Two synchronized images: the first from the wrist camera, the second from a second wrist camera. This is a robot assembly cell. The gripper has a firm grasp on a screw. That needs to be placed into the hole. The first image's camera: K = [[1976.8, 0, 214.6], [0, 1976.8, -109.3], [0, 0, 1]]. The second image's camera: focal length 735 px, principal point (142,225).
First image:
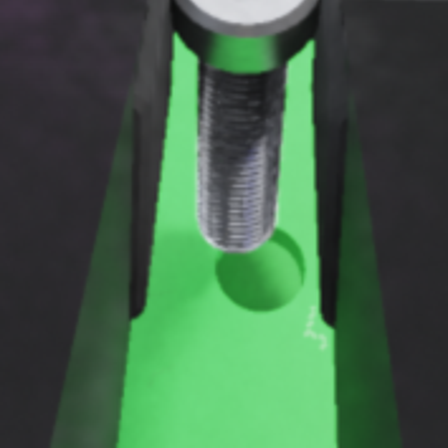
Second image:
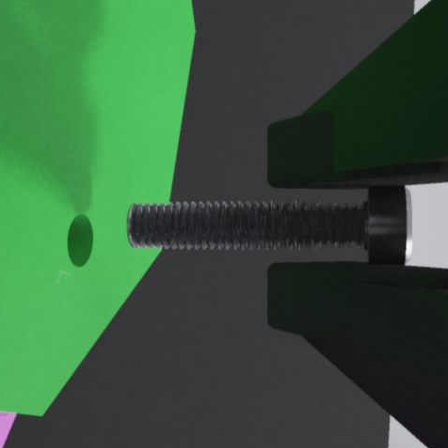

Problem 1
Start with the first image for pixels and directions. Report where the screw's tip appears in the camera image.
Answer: (236,218)

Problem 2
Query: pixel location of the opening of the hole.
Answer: (260,267)

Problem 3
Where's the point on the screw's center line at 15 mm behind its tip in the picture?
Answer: (240,115)

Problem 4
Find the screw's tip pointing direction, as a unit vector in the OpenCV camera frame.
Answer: [-0.01, 0.59, 0.81]

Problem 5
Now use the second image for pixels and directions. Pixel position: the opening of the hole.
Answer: (80,240)

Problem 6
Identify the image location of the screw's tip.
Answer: (132,225)

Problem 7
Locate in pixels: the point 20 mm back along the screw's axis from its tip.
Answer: (293,225)

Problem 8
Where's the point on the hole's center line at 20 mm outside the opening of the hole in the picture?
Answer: (230,249)

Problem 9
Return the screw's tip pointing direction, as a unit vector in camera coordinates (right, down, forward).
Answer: [-0.96, 0.00, 0.27]

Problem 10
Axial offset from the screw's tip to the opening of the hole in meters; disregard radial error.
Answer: 0.0065 m

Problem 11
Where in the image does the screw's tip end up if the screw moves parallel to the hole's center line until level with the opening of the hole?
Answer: (87,223)

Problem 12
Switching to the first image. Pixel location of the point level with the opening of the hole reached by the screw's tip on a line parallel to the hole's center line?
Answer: (231,244)

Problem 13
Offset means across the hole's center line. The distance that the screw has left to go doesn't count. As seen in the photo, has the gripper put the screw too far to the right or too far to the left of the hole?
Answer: It has put it too far to the left.

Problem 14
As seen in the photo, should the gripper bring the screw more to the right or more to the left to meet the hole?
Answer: It should bring it more to the right.

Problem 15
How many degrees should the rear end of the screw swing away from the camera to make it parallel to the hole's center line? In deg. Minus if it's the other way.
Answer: -8

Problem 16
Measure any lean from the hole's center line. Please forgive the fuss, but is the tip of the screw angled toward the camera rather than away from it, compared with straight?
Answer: Yes

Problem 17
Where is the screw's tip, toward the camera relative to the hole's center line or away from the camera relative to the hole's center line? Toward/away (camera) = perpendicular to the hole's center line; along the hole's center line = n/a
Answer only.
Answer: away

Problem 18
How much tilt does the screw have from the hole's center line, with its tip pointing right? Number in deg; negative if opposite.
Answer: 4
